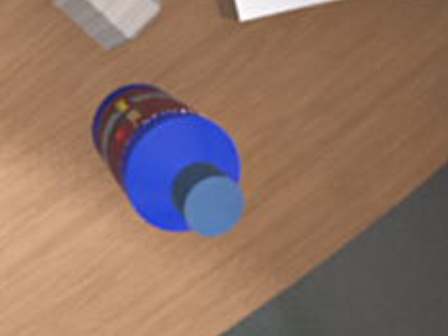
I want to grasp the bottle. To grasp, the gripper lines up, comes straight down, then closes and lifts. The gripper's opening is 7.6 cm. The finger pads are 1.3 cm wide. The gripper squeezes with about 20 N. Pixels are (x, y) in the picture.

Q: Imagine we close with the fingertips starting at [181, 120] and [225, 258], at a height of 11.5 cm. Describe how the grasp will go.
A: It's held firmly, and lifts cleanly.
